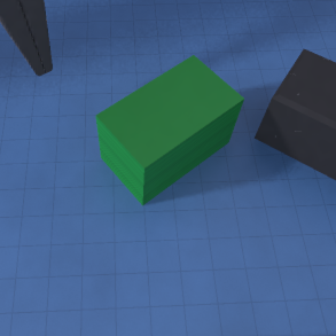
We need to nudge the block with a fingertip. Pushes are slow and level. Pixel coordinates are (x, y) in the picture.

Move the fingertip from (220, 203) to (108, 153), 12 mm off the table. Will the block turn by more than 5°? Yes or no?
Yes
